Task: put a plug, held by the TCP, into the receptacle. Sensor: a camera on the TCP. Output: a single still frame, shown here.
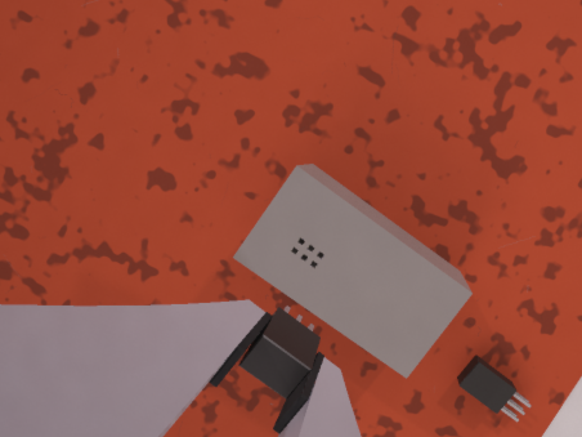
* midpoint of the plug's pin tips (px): [295, 322]
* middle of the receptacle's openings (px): [307, 253]
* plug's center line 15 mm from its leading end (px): [284, 345]
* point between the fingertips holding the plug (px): [284, 348]
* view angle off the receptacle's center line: 13°

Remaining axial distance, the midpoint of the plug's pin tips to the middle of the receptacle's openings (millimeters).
Hard to tell when looking along the axis: roughly 33 to 52 mm. A look from the side would settle it.
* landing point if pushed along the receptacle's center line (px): [316, 285]
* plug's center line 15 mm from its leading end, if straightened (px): [283, 343]

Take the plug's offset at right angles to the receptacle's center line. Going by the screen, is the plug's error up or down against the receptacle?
The error is down on the screen.

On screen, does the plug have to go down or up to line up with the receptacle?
Up

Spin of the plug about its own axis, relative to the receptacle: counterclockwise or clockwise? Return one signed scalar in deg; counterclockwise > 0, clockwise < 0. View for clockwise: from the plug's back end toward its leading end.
-3

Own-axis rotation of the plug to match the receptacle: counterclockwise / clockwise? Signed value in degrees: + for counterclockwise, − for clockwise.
3

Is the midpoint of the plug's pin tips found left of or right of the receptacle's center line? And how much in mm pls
2.6 mm right

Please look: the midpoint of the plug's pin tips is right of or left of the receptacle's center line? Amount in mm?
2.6 mm right

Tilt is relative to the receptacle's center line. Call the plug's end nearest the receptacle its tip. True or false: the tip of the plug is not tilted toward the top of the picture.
False

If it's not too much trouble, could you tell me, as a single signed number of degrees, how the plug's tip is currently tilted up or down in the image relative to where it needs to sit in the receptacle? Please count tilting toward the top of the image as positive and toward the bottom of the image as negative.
+2°
